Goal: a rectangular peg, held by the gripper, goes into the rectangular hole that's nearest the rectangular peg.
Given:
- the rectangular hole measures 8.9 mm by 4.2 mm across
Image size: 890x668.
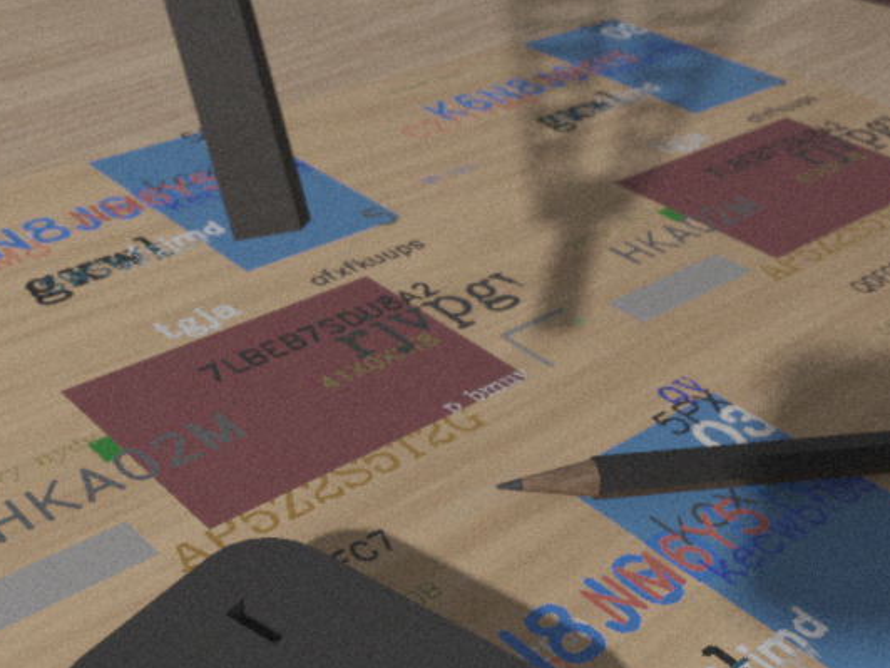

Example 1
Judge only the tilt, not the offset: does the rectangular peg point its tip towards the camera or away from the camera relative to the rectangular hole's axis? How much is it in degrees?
13 degrees towards
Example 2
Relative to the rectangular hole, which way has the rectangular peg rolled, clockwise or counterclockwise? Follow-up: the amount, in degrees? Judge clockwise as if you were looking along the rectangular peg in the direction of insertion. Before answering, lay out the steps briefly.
Across its tip, its midline runs from [240, 236] to [306, 225]
Matched to the rectangular hole, that would run from [246, 231] to [300, 229]
So it's rolled about 20° counterclockwise
Answer: 20 degrees counterclockwise
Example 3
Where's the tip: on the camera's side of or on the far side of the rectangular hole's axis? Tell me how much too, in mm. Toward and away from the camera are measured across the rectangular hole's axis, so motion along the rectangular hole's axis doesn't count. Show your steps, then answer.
Tip at [272, 230], rectangular hole at [259, 620]
Gap along the axis ≈ 58.6 mm
Pushed straight in, it lands at [265, 604]
Its miss has a component of 16.5 px away from the camera
Scale that way ≈ 5.16 px/mm
Offset = 16.5 / 5.16 = 3.2 mm
Answer: 3.2 mm to the far side
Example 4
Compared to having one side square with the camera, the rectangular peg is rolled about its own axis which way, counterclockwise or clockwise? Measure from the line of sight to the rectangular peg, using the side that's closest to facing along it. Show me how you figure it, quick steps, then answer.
Across its tip, its midline runs from [240, 236] to [306, 225]
Square to the camera, that would run from [237, 240] to [308, 220]
So it's rolled about 24° clockwise
Answer: Clockwise
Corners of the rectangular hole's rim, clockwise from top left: [224, 614], [244, 597], [294, 627], [274, 644]
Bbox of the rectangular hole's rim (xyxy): [224, 597, 294, 644]
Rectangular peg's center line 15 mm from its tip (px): [237, 105]
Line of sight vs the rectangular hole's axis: 46 degrees
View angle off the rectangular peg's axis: 76 degrees
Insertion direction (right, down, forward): [-0.04, 0.85, 0.52]
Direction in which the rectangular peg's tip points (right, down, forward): [0.25, 0.91, 0.32]
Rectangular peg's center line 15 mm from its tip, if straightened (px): [275, 109]
